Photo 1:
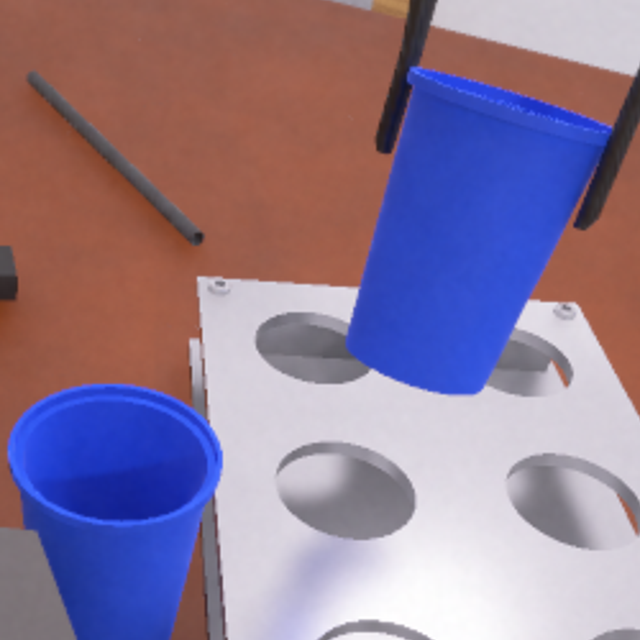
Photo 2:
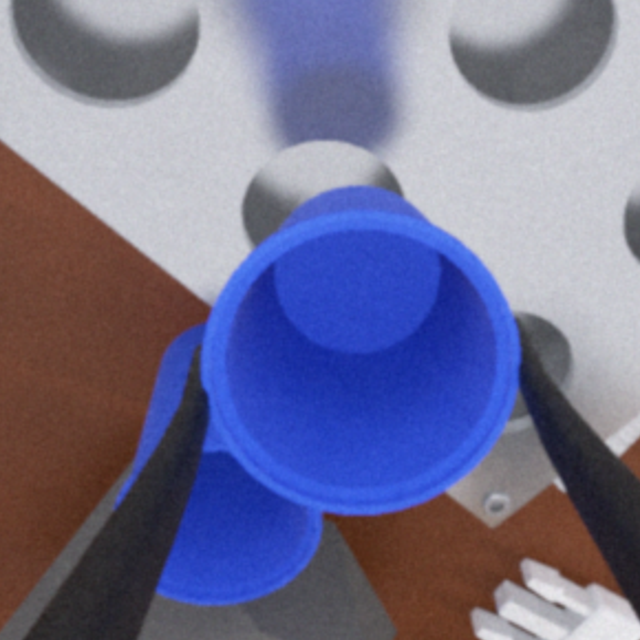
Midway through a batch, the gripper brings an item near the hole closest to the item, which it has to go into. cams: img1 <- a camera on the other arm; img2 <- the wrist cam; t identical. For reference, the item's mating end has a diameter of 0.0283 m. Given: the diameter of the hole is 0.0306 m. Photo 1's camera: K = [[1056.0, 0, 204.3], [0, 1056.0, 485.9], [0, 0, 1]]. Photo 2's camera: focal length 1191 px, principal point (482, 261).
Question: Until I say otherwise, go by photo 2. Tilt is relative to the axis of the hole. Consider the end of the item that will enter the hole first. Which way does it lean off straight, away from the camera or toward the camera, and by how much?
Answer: Away from the camera, 17°
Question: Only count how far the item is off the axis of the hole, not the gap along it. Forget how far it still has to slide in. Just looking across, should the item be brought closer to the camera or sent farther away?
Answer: farther away
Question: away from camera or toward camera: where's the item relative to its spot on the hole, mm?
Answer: toward camera, 5.8 mm
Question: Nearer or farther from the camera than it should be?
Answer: nearer
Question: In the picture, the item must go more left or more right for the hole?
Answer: More left
